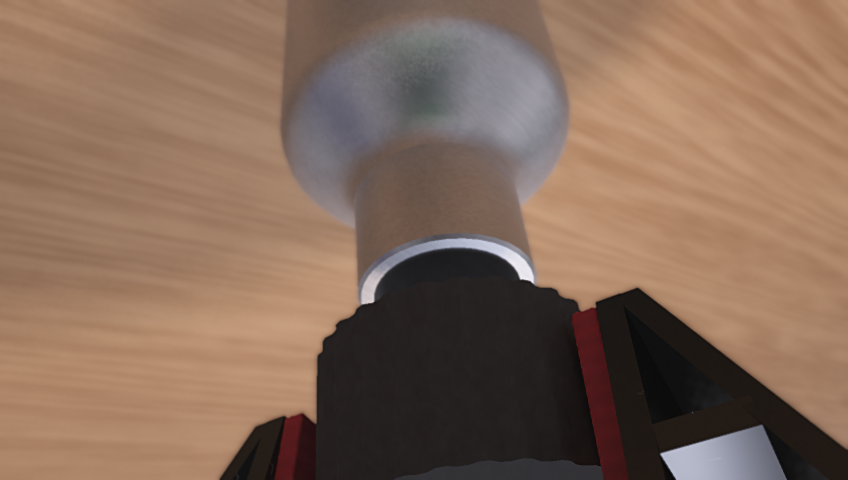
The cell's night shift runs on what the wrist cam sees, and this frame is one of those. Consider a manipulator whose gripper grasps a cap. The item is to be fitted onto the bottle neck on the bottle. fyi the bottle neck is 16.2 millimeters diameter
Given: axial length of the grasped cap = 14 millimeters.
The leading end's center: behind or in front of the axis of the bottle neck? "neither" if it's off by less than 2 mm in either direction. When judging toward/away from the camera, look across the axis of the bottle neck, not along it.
neither
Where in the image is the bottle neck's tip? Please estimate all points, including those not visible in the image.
(447, 294)
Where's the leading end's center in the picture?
(457, 360)
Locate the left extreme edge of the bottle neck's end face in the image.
(358, 306)
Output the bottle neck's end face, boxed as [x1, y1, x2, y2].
[358, 236, 537, 342]
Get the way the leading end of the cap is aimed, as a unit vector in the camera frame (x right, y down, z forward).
[-0.09, -0.76, 0.64]
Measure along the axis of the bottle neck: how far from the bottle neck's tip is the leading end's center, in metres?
0.0070 m
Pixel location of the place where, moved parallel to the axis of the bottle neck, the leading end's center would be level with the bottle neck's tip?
(447, 292)
